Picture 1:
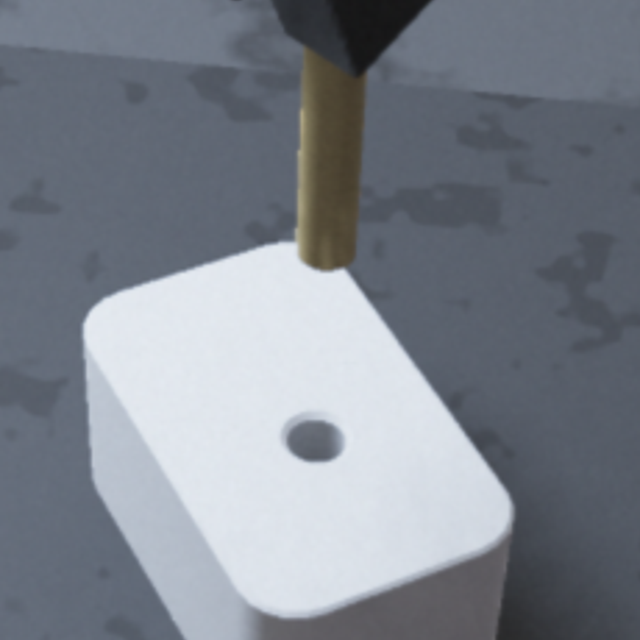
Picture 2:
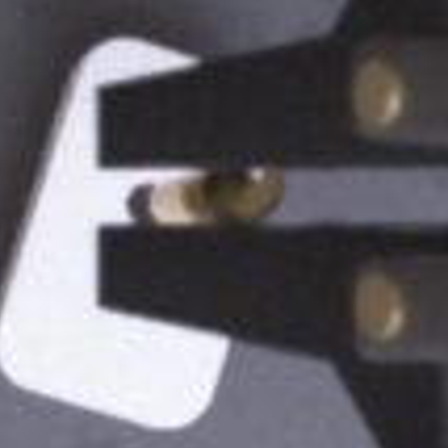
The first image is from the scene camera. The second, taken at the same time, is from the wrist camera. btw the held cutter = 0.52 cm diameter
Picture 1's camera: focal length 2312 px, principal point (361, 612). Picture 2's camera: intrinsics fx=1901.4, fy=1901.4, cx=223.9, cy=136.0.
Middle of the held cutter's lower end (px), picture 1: (325, 256)
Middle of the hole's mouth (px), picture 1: (316, 437)
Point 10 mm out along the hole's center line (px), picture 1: (320, 362)
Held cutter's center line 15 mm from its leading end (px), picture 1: (332, 120)
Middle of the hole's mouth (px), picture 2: (149, 203)
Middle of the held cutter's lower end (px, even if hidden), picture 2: (172, 201)
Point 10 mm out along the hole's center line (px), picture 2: (158, 202)
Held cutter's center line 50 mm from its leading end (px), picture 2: (246, 194)
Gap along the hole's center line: 23.1 mm
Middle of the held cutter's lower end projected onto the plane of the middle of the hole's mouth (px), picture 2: (148, 203)
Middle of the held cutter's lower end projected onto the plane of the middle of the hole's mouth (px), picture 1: (317, 436)

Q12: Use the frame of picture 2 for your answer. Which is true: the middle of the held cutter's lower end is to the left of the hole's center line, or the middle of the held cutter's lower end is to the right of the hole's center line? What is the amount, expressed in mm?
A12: Left, 0.1 mm
